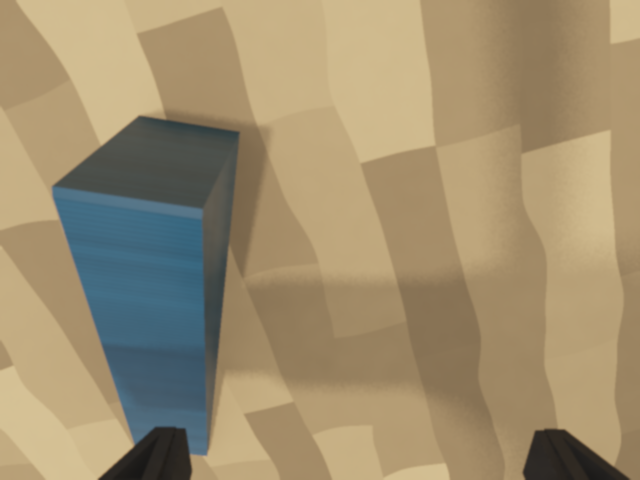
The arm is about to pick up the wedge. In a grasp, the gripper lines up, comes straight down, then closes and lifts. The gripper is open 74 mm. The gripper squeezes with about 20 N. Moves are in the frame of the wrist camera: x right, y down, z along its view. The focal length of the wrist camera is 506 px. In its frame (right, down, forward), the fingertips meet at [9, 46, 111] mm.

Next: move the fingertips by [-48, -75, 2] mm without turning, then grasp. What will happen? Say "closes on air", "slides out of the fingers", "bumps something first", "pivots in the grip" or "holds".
holds

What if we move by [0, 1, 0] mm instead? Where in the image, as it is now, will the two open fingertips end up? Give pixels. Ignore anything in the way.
[189, 452] and [527, 454]

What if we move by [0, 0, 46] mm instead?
[228, 387] and [466, 389]

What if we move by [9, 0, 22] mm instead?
[247, 414] and [529, 416]
